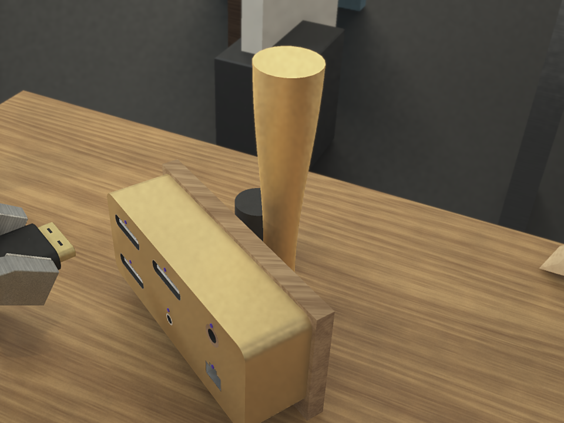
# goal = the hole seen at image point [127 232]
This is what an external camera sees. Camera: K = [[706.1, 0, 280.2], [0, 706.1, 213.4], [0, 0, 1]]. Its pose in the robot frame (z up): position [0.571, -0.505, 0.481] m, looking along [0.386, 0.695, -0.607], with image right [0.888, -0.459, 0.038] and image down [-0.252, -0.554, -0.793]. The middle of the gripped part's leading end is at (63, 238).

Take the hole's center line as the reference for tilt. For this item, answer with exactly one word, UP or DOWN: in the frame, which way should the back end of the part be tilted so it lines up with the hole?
UP
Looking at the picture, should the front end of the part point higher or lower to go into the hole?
lower
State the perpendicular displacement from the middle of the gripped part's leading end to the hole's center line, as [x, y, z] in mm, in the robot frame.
[1.4, -10.5, -0.7]
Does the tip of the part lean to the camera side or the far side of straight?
It leans to the far side, by 3°.
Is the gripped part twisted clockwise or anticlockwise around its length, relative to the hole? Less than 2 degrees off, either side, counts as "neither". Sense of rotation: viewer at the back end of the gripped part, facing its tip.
neither
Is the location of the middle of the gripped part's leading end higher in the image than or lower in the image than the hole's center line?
higher
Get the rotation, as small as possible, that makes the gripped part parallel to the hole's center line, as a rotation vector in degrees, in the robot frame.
[0, 0, -4]
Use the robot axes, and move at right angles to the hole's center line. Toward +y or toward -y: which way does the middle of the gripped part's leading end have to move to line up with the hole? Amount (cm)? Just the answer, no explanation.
1.1 cm -y
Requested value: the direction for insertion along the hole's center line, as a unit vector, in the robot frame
[0.99, 0.13, 0.00]
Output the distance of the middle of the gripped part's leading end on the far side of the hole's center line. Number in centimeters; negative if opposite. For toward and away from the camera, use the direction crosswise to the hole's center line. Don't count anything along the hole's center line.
0.8
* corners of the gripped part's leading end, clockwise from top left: (51, 219), (74, 248), (76, 258), (53, 229)
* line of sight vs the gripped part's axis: 76 degrees
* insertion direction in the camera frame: [0.82, -0.32, 0.47]
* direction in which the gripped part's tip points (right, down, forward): [0.78, -0.36, 0.51]
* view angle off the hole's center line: 74 degrees
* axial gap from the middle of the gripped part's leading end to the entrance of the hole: 2.8 cm
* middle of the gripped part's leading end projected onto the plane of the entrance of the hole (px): (117, 219)
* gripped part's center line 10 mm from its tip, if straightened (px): (43, 245)
